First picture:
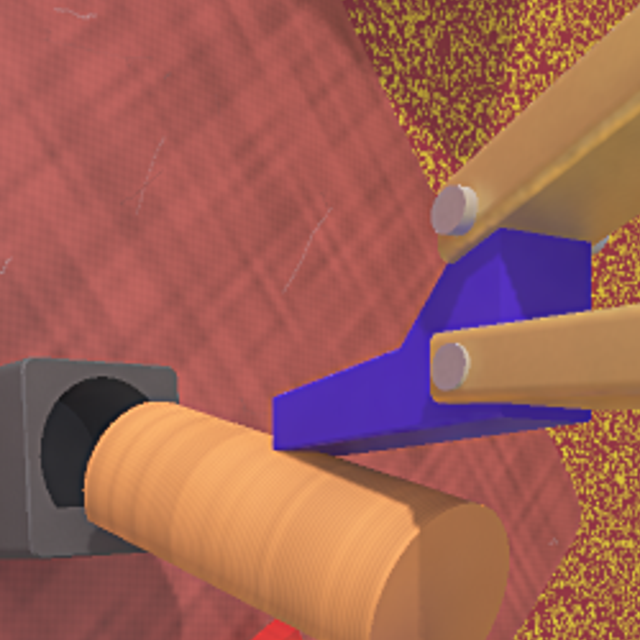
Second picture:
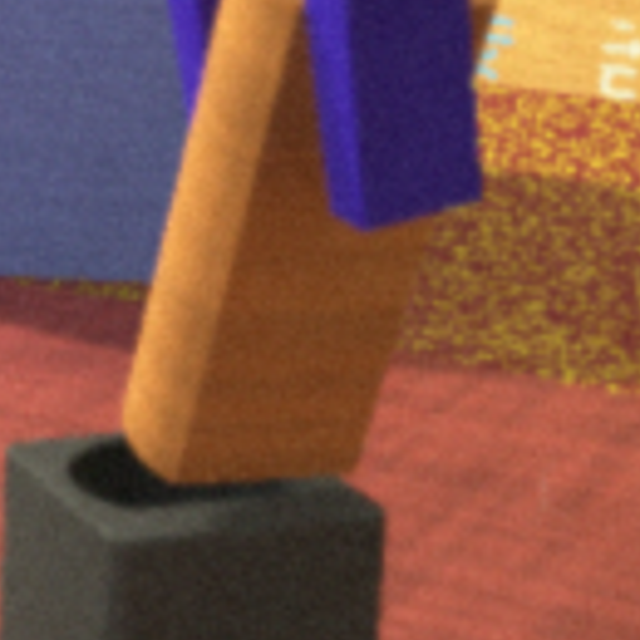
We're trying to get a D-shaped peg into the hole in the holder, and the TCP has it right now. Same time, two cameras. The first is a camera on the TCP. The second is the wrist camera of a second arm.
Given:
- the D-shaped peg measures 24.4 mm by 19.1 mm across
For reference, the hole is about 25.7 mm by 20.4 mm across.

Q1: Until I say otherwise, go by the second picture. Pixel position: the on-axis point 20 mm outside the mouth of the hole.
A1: (199, 290)
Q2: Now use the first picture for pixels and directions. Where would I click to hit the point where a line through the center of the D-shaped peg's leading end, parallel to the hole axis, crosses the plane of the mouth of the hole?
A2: (127, 480)
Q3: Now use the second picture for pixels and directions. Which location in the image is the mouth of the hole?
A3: (190, 475)
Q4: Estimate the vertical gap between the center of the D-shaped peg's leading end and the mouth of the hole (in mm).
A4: 5.2
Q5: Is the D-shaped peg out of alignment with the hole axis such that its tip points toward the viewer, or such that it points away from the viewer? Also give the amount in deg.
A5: 16.8 degrees away
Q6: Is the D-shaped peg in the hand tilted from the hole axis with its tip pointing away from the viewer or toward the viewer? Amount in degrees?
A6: 16.8 degrees away
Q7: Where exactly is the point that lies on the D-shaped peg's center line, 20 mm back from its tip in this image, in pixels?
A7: (283, 275)
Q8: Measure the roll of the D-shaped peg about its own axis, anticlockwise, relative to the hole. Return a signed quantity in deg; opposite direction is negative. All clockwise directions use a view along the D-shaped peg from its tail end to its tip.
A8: -2.8
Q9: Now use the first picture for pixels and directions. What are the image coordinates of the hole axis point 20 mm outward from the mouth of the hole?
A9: (192, 446)
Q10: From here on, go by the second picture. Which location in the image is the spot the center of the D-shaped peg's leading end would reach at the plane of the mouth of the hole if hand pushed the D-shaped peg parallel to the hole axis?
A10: (237, 484)
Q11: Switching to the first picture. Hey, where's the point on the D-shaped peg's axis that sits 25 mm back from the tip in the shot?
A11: (261, 527)
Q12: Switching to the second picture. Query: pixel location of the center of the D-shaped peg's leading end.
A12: (240, 435)
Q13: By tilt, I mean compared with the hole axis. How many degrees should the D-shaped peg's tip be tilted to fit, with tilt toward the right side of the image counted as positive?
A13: 9.7°
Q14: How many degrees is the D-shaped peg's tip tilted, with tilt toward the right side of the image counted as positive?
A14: -9.7°
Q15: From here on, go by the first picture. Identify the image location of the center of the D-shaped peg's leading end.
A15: (148, 478)
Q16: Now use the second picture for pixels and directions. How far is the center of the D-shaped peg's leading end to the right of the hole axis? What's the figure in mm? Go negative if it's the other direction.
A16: 4.8
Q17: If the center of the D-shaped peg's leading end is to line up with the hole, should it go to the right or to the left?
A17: Left
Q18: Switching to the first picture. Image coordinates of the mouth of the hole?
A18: (108, 458)
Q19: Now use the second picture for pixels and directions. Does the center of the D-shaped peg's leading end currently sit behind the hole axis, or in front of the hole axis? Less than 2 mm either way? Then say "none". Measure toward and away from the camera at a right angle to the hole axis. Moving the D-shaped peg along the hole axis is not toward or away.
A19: none
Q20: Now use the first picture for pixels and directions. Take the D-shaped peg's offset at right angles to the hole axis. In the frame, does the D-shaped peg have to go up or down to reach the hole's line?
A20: It has to go up in the frame.
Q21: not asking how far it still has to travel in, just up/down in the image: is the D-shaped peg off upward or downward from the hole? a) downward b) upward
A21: a
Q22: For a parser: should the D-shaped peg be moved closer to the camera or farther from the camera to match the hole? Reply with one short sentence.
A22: It should be moved closer to the camera.
